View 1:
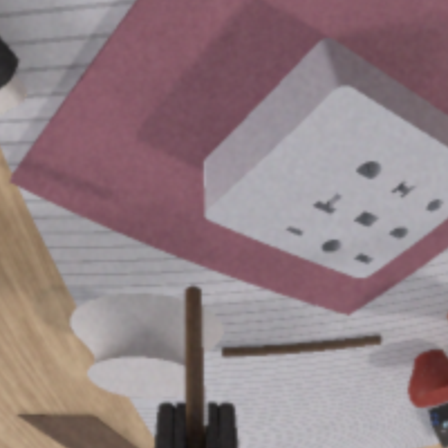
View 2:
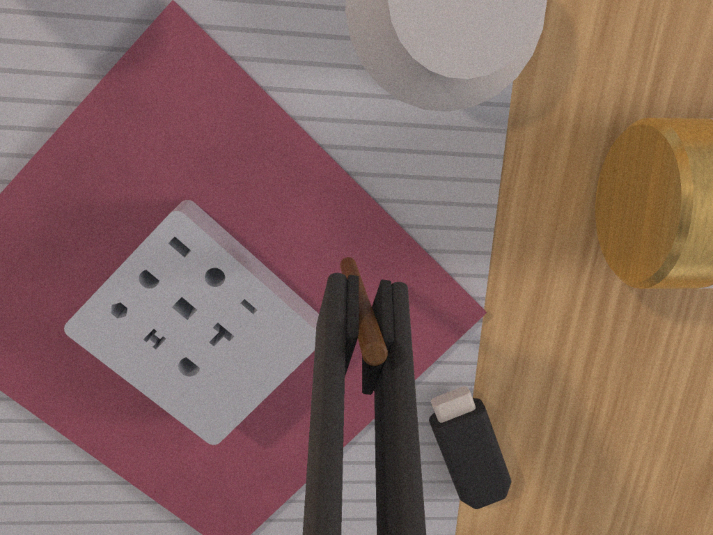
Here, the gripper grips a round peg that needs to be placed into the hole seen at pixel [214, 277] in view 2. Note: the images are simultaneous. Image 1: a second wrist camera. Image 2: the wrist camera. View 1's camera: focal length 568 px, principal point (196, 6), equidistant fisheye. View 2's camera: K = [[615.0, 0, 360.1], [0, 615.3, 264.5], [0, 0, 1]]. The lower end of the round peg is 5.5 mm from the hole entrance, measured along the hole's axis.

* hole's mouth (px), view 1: (331, 246)
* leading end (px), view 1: (193, 289)
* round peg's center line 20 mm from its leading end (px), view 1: (194, 351)
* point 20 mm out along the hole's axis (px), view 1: (343, 305)
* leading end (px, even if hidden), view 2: (348, 264)
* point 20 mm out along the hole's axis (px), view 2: (205, 298)
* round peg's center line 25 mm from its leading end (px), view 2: (354, 287)
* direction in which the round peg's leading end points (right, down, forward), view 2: [-0.09, -0.24, 0.97]
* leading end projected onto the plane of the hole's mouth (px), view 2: (346, 259)
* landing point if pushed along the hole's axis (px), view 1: (193, 273)
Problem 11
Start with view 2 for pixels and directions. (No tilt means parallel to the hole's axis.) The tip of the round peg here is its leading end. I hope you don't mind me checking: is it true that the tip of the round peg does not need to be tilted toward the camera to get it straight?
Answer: No
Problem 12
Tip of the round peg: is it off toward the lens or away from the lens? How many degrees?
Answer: Away from the lens, 2°
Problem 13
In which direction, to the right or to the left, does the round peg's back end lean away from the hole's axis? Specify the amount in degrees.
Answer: left, 1 deg
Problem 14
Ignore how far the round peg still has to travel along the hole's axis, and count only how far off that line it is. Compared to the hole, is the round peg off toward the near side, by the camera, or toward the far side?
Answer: Toward the near side, 9 mm.
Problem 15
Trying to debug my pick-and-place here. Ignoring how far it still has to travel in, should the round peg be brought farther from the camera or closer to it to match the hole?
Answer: Farther
